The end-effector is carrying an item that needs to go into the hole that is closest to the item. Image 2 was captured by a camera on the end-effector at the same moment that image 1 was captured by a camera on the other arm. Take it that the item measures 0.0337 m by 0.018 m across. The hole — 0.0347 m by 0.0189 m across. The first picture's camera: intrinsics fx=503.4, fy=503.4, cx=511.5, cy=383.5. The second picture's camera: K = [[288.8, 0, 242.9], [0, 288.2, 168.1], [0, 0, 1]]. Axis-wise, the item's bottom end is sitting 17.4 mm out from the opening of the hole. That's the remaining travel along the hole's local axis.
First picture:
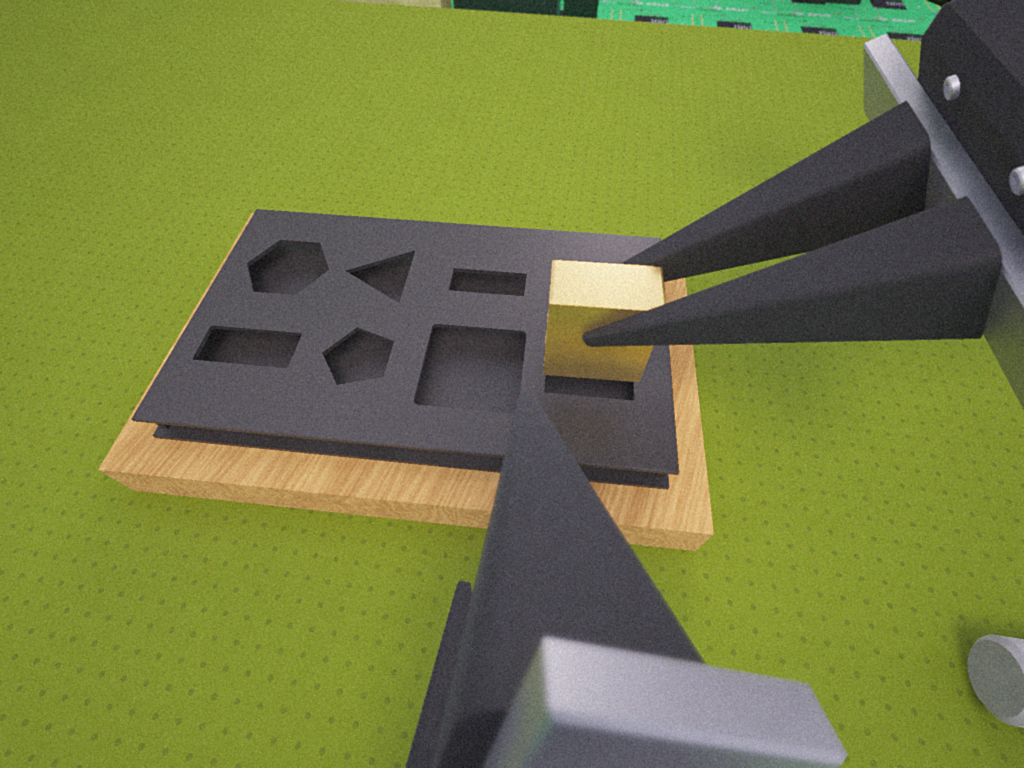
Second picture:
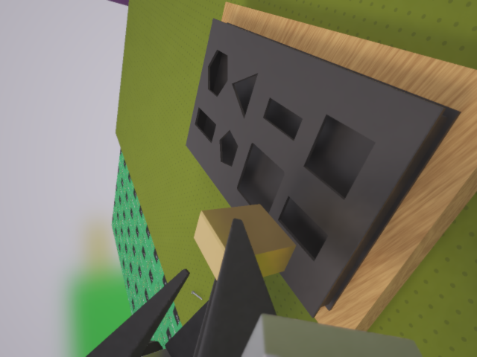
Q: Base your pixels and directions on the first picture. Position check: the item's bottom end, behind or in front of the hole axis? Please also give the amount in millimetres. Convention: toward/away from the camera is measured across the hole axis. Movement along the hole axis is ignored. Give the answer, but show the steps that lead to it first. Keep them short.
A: The first picture: leading end at (590, 359), hole at (589, 376)
The second picture: leading end at (272, 235), hole at (300, 227)
Let g be the gap along the axis, d the offset away from the first picture's camera, and s the offset to the right in the first picture
s ≈ -0.9 mm
In the first picture it looks 6.1 mm out along the axis: 0.57 g + 0.82 d = 6.1
In the second picture it looks 15.7 mm out along the axis: 0.72 g - 0.58 d - 0.37 s = 15.7
Solving: g = 17.5 mm, d = -4.7 mm
Answer: In front, 4.7 mm
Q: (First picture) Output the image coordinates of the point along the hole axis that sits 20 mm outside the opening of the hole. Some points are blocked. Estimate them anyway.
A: (596, 345)
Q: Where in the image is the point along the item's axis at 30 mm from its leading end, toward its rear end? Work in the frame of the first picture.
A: (603, 302)
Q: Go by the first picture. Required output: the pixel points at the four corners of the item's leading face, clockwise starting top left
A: (548, 338), (634, 344), (636, 381), (545, 374)
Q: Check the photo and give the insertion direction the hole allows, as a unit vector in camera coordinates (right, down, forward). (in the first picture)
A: [0.00, 0.55, 0.84]
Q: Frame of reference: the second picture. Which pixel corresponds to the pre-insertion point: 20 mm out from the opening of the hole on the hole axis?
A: (273, 232)
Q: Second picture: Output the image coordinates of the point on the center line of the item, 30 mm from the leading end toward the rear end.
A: (225, 244)
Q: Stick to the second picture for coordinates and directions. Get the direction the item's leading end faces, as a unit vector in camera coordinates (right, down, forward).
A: [0.83, -0.02, 0.56]
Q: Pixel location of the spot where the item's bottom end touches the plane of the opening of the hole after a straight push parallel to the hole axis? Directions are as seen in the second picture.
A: (295, 231)
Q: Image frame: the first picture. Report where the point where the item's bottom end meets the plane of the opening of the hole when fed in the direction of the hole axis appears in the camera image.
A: (585, 385)
